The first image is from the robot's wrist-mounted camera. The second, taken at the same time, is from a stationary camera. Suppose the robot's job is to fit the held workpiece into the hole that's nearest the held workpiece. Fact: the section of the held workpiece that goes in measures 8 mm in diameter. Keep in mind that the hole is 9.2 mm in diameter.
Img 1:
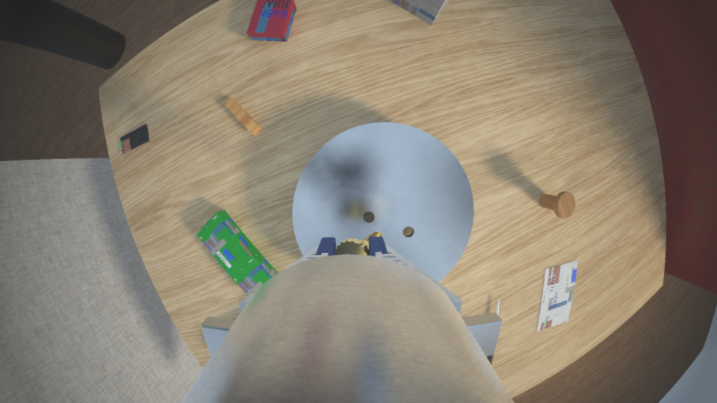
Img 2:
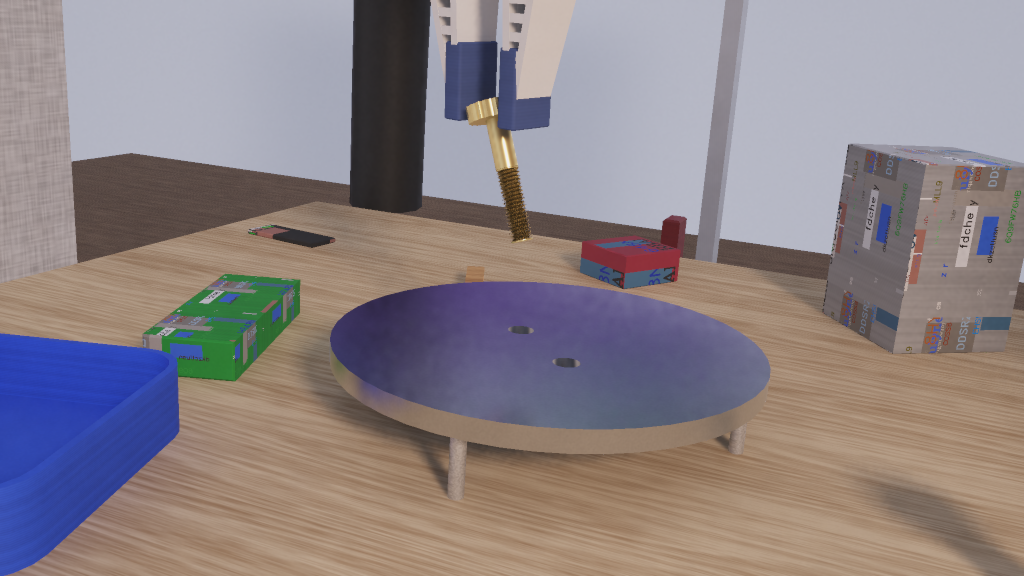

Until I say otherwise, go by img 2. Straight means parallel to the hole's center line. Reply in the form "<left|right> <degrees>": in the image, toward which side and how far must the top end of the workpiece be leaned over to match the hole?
right 16

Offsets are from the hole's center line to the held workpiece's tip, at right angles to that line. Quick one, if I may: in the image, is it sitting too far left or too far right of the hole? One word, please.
left

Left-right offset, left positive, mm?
1.6 mm

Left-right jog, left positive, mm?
-1.6 mm

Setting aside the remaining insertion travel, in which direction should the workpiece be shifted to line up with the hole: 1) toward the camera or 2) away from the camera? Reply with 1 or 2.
2

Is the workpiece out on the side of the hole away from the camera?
No

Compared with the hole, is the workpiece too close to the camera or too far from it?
Too close

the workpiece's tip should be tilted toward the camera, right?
no
